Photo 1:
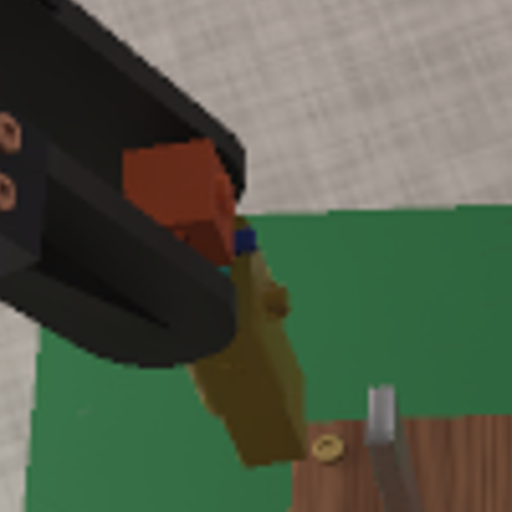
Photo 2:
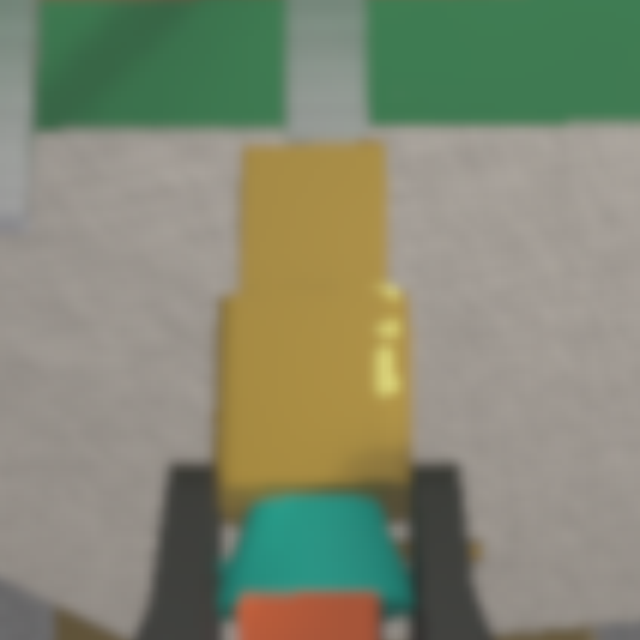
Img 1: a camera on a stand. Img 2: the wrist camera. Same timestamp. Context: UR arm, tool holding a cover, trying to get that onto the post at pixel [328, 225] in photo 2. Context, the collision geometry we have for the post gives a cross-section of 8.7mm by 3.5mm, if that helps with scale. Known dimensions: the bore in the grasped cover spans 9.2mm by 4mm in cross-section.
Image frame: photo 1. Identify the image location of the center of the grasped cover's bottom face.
(274,421)

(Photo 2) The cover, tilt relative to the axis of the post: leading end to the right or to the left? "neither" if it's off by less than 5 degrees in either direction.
neither

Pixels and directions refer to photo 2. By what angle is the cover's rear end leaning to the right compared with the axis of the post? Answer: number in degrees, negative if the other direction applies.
-1

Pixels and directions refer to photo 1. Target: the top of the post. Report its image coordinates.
(379,411)

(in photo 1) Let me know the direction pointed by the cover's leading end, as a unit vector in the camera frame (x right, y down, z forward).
[0.10, 0.47, 0.87]

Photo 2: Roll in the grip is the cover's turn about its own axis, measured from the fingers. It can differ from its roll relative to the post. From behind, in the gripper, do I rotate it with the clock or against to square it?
with

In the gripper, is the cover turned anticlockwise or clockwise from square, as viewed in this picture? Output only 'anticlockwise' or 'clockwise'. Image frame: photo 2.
anticlockwise

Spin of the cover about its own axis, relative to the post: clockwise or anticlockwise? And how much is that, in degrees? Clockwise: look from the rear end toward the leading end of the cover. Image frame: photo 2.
5 degrees anticlockwise

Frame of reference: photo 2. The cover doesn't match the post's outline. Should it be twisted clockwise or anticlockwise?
clockwise

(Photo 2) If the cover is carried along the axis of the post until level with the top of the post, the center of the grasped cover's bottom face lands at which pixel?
(315,161)

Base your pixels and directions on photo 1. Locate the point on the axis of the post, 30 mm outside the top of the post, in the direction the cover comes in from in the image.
(348,288)

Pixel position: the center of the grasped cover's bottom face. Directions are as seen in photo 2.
(316,165)

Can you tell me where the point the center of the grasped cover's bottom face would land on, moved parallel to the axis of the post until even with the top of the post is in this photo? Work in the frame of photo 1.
(274,422)

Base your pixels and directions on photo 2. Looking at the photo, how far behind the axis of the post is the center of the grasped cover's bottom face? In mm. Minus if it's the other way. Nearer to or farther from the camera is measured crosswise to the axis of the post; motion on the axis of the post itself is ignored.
-14.3

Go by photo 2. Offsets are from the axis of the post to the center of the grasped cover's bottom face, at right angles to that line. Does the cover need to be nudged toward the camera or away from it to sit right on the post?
Away from it

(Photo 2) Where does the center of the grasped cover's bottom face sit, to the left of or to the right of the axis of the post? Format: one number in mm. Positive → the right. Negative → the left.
-1.2

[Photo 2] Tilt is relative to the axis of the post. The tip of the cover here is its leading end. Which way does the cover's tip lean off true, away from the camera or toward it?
Away

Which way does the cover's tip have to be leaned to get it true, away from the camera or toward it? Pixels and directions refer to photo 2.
Toward

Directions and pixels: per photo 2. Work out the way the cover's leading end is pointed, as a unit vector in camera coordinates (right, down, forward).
[0.00, -0.93, 0.37]

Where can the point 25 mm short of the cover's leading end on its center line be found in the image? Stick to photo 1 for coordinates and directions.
(230,323)

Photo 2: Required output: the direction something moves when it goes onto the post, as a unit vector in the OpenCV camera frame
[-0.01, -0.95, 0.31]
